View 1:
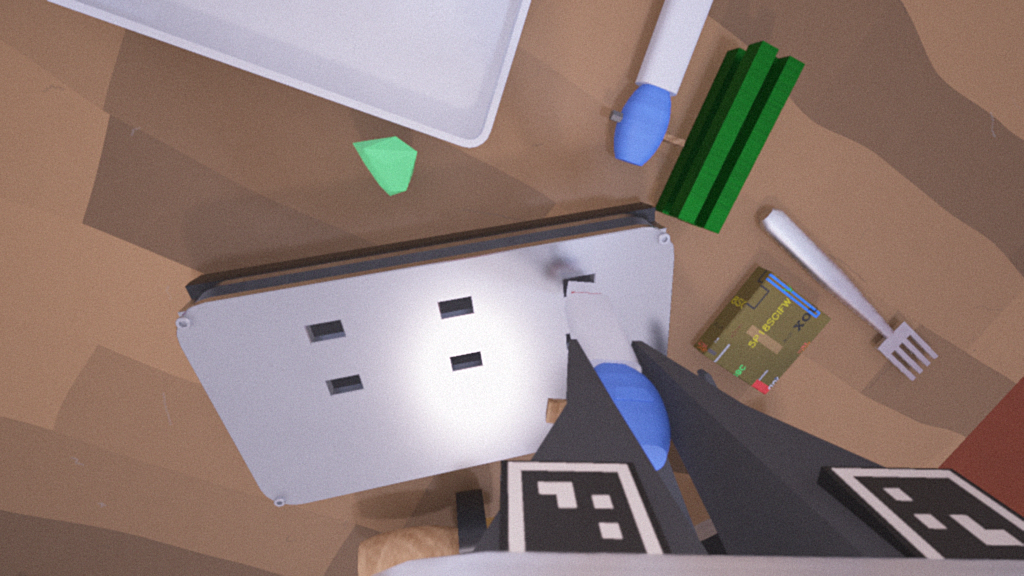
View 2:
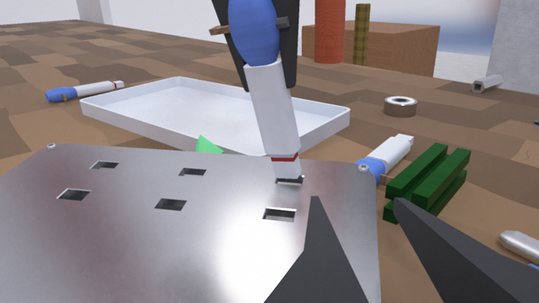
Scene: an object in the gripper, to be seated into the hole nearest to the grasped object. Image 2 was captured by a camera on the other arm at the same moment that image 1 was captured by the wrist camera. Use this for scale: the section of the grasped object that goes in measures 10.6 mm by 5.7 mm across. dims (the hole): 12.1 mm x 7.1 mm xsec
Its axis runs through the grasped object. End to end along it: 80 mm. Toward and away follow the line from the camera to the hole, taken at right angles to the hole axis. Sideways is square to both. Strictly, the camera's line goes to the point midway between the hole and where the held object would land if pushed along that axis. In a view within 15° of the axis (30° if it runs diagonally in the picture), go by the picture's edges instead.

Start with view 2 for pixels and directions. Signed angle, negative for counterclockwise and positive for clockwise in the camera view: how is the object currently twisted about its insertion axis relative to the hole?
10.9°

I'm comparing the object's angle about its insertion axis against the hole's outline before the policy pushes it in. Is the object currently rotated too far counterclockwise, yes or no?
No.

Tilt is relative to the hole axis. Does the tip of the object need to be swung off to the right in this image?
No.

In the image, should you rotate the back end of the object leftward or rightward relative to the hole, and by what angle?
Rightward, 9.5°

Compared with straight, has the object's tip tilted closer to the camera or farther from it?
Closer to the camera.

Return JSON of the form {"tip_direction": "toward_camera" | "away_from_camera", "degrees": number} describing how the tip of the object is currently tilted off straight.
{"tip_direction": "toward_camera", "degrees": 3.1}

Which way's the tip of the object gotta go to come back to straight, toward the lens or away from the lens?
Away
